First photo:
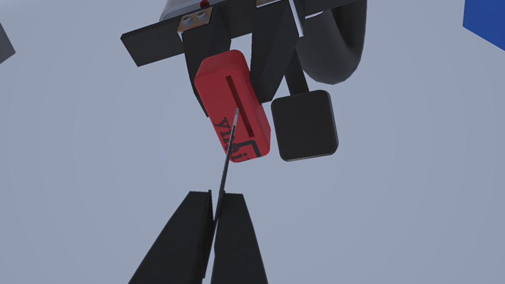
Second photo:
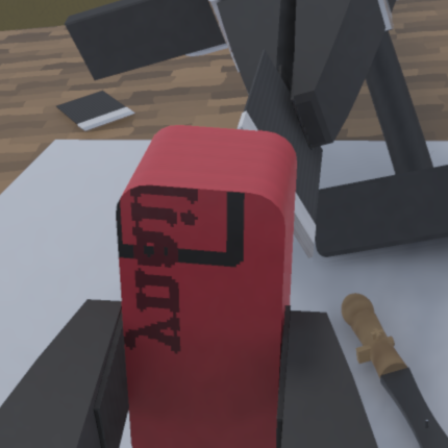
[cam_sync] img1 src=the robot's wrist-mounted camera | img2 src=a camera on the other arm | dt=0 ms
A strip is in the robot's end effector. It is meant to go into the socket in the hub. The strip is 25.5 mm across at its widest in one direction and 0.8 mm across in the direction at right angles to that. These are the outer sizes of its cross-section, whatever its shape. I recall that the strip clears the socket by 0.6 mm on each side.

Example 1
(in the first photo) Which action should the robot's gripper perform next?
Turn the strip 31° counterclockwise, as seen from its tail end. Move the strip 1 mm right and 2 mm away from the camera. Then push it straight in.
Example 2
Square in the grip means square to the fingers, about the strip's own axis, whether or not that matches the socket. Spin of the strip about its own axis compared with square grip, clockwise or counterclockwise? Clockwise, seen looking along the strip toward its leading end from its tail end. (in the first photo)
Clockwise
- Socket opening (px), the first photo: [240, 107]
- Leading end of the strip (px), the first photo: [230, 143]
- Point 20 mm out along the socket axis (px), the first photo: [235, 135]
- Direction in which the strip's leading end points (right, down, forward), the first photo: [0.06, -0.54, 0.84]
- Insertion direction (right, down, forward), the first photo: [0.06, -0.53, 0.85]
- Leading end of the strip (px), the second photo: [274, 200]
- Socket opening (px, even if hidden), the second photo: [253, 289]
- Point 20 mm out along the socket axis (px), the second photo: [269, 212]
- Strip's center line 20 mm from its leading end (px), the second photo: [285, 145]
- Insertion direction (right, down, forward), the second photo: [-0.08, 0.46, -0.88]
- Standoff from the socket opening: 29 mm
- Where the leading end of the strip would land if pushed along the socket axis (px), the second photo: [252, 304]
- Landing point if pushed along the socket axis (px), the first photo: [238, 102]
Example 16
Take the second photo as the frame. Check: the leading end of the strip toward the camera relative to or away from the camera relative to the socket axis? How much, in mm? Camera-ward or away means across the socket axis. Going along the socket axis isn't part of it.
3 mm away
